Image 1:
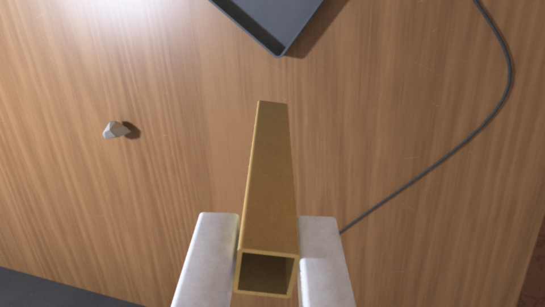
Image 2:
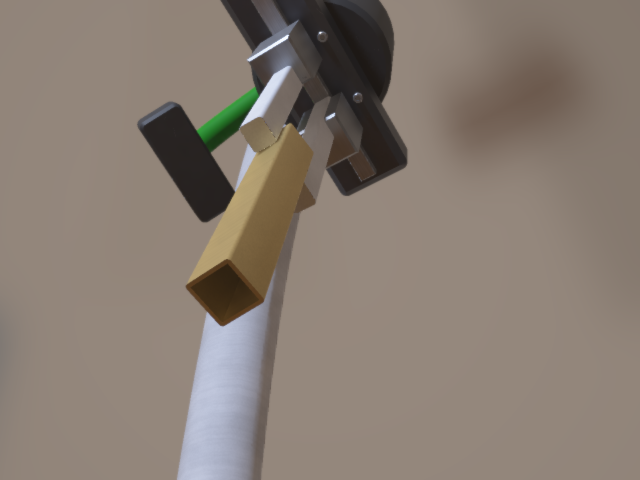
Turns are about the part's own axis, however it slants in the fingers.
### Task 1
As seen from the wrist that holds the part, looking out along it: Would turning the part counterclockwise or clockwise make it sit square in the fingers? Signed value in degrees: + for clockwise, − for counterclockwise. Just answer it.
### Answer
-6
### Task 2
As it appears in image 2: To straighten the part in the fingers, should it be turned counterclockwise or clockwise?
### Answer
Clockwise
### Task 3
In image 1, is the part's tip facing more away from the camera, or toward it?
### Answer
Away
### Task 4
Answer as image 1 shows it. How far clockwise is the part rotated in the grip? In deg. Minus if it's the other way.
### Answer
6
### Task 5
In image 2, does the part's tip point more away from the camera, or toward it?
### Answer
Toward
